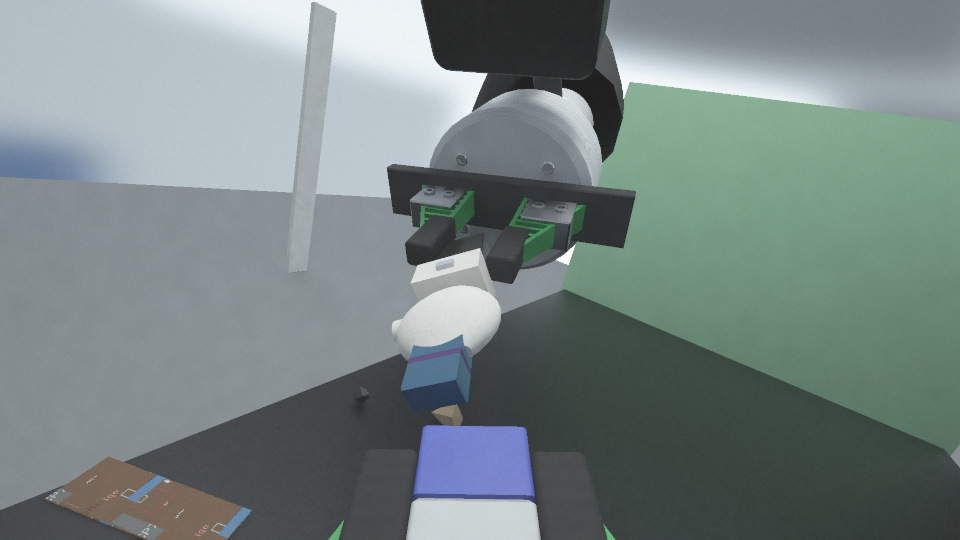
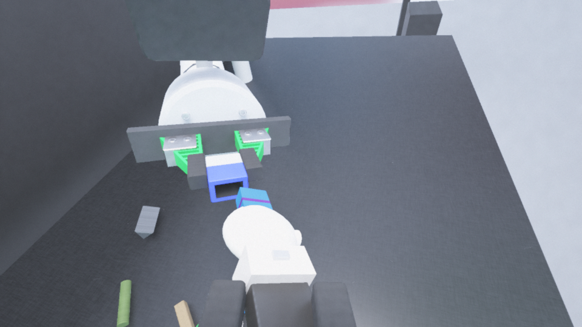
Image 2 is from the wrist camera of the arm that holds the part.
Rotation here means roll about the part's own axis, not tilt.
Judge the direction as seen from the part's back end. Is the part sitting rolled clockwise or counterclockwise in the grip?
clockwise

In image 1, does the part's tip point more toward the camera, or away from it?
toward
